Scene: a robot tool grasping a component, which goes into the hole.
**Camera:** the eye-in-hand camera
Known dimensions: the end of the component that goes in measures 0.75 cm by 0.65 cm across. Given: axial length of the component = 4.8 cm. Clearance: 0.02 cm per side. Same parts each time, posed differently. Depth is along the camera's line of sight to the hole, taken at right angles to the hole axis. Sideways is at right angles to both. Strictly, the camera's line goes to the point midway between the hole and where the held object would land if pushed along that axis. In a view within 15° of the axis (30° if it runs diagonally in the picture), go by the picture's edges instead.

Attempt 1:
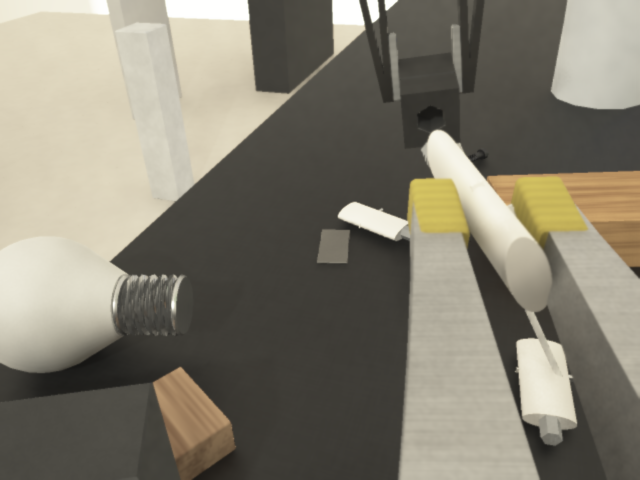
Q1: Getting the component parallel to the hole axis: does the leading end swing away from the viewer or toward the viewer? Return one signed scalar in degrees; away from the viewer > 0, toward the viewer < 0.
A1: -1
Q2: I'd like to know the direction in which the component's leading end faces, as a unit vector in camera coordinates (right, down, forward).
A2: [-0.17, -0.58, 0.80]
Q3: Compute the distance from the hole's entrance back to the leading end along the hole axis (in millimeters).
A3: 15 mm

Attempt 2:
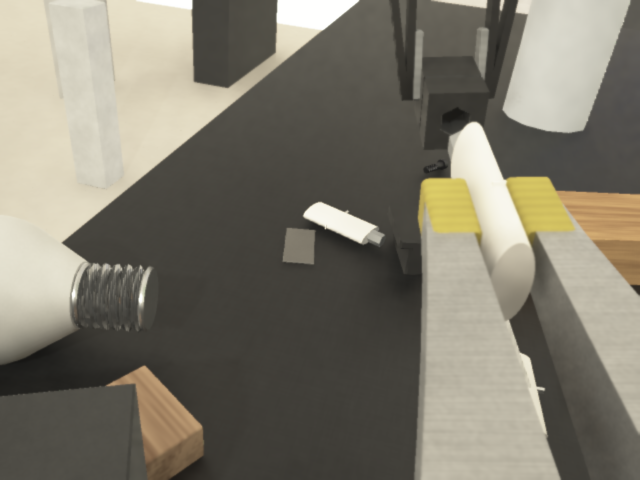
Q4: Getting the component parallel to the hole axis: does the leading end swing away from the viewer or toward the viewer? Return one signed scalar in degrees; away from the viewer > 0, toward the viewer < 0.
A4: 0
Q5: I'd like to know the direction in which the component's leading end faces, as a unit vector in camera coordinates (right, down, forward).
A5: [0.03, -0.64, 0.76]
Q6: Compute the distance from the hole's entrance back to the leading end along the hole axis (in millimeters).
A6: 10 mm

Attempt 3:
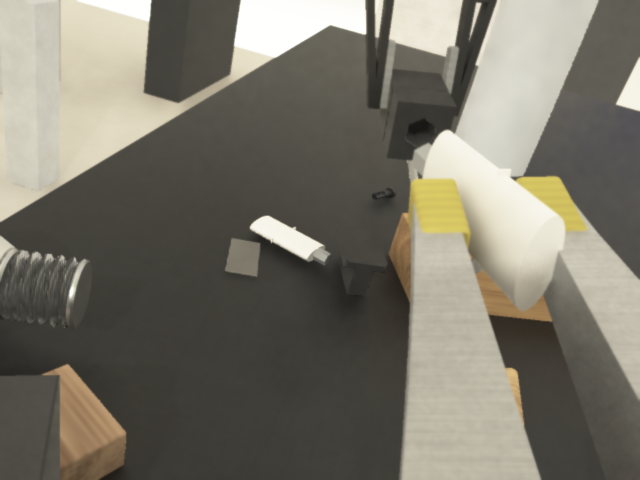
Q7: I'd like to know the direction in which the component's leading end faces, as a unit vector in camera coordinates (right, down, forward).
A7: [-0.24, -0.50, 0.83]
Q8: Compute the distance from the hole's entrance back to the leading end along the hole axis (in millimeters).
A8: 10 mm

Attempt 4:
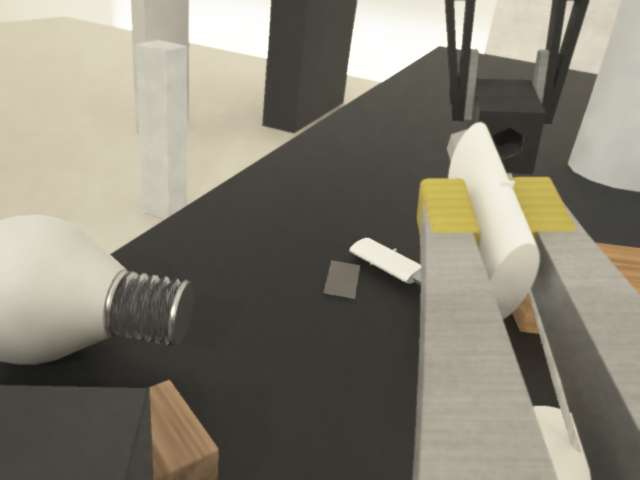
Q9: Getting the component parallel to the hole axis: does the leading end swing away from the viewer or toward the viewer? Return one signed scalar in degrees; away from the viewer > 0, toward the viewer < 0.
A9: 7
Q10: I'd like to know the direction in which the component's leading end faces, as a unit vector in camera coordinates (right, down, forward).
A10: [0.03, -0.64, 0.77]
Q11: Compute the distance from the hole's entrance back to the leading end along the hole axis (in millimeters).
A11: 1 mm

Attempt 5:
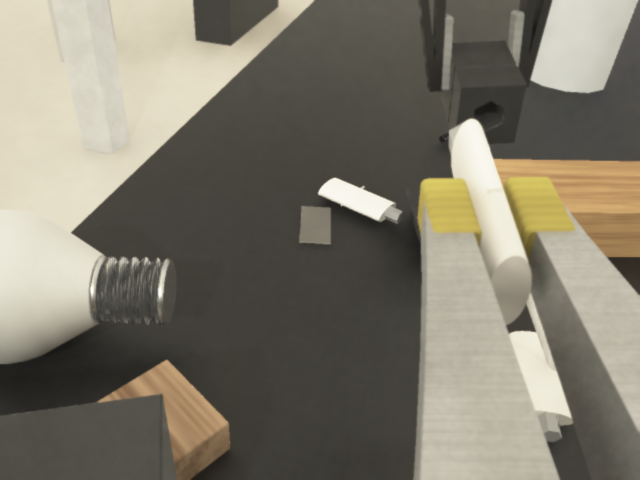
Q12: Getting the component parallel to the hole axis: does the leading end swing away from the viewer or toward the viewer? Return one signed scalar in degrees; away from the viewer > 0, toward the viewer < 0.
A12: 0
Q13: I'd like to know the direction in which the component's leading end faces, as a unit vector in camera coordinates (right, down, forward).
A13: [0.02, -0.70, 0.71]
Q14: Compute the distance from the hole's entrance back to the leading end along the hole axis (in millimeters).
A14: 4 mm

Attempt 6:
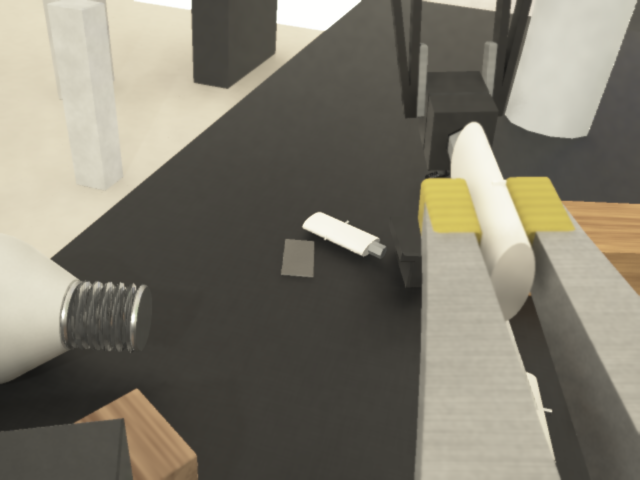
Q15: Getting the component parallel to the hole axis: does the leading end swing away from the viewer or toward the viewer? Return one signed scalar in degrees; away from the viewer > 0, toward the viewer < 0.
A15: 0
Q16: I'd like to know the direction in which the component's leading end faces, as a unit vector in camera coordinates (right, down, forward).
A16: [0.03, -0.64, 0.77]
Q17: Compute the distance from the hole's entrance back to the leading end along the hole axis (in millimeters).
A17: 0 mm
